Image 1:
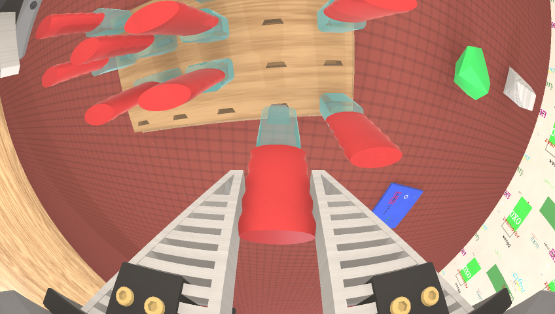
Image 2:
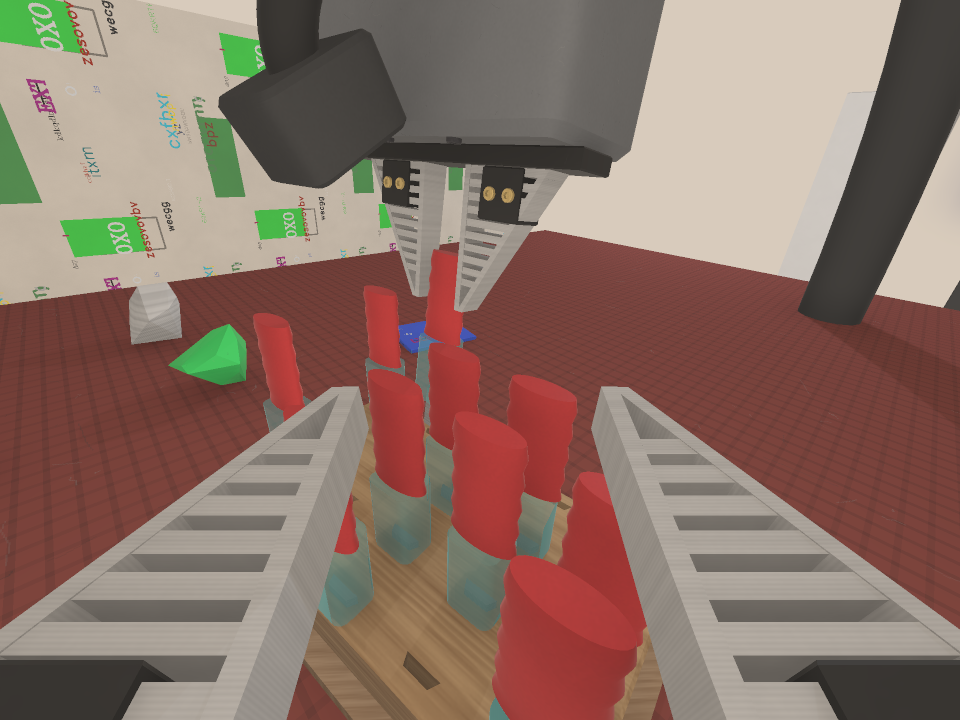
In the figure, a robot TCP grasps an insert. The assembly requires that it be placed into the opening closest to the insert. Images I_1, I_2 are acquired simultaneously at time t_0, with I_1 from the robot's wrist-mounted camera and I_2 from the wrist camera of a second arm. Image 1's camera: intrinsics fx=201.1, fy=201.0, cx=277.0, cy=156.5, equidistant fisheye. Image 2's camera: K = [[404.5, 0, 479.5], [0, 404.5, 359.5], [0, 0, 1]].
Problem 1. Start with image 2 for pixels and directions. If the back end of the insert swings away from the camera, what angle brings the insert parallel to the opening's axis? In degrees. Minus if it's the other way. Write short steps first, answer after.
If it were straight, the insert would be seen about 54° from end-on
It's seen about 59° from end-on
Its back end leans 59 - 54 = 5° farther from the camera, so its leading end points closer to the camera
=> -5

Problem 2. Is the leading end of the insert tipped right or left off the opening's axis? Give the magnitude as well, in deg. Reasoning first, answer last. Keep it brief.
Leading end at (431, 425)
50 mm back along its center line: (443, 325)
If it were straight, that would be at (430, 328)
The difference has a component of 12.6 px right
At about 2.35 px/mm, that's 12.6 / 2.35 = 5.4 mm
Its back end leans asin(5.4 / 50) = 6° that way, so its leading end points left
=> 6° left
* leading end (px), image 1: (278, 106)
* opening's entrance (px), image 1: (279, 106)
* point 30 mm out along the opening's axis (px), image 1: (279, 123)
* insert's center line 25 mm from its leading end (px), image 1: (278, 128)
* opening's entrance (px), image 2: (434, 434)
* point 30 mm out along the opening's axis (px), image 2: (433, 381)
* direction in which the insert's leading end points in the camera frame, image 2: [-0.14, 0.92, 0.36]
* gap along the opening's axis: 6.4 mm
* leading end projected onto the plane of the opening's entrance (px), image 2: (432, 436)
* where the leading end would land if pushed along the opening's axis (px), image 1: (278, 103)

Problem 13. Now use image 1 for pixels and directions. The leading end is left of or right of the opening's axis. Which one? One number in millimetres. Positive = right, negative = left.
-0.2
